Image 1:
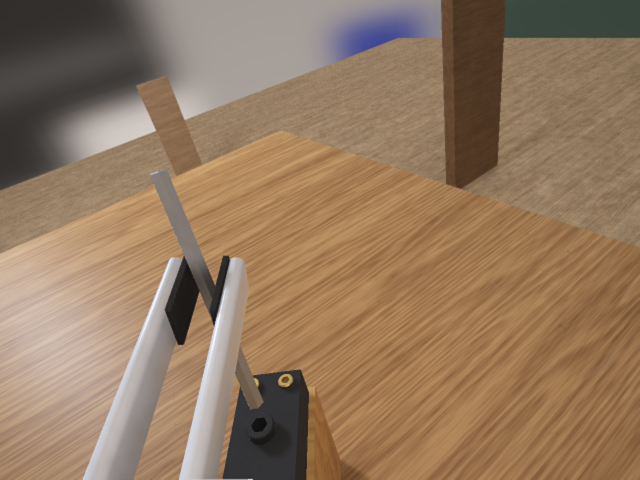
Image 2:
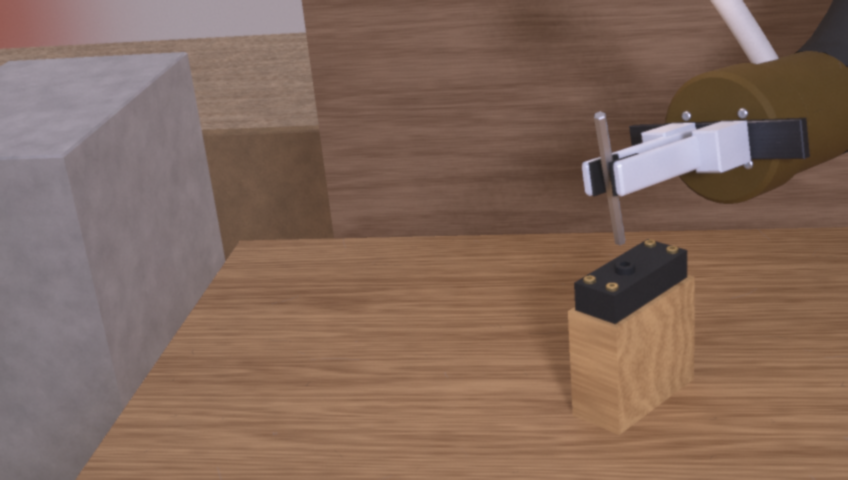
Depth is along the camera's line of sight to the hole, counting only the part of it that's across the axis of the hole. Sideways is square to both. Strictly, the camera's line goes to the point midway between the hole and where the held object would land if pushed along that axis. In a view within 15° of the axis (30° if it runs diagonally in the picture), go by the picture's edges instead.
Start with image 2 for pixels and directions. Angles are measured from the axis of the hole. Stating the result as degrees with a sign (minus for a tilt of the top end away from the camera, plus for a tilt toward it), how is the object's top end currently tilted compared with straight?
+20°
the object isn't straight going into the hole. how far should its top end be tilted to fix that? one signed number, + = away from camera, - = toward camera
+20°
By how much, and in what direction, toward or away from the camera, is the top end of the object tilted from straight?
20° toward the camera
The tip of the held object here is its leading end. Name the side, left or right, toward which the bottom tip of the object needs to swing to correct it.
left
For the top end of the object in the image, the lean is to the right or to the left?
left
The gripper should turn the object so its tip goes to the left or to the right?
So the tip goes to the left.
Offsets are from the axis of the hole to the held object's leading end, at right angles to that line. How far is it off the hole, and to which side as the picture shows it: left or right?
2.0 mm to the left
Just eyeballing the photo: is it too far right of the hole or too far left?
It's too far left.
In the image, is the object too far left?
Yes
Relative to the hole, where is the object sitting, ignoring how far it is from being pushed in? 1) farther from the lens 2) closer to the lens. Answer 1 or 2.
1
